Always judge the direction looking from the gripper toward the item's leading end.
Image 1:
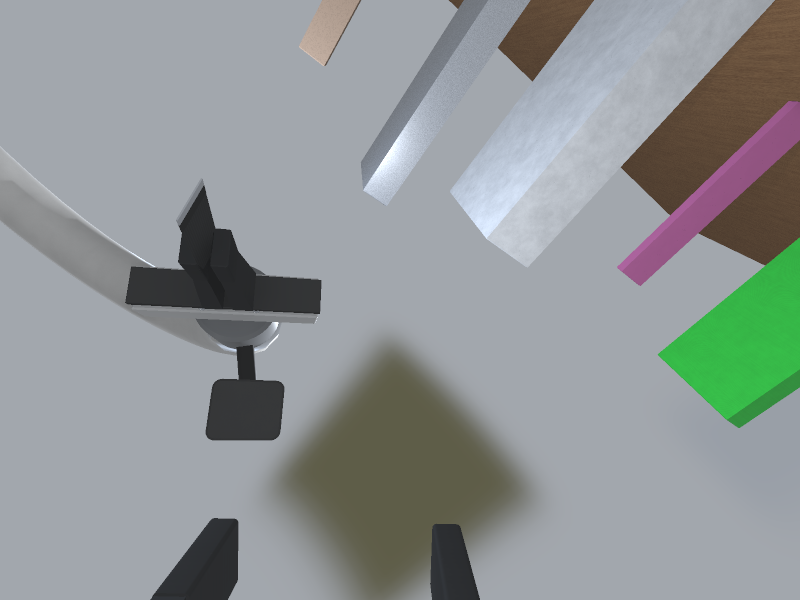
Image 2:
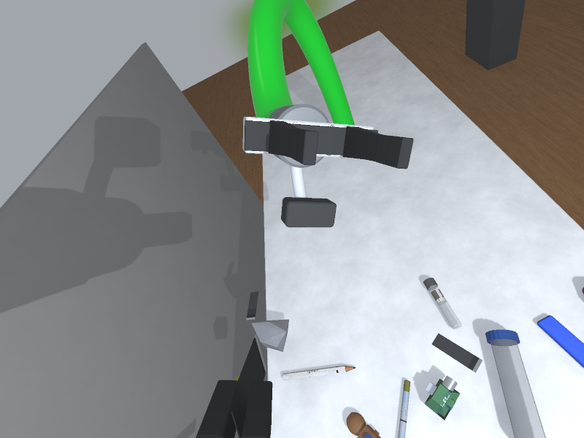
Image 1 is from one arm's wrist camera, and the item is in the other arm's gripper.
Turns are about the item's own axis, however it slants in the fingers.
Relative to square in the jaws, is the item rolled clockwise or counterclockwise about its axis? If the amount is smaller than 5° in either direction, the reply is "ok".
counterclockwise
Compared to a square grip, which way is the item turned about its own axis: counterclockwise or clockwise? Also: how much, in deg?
18.6° counterclockwise
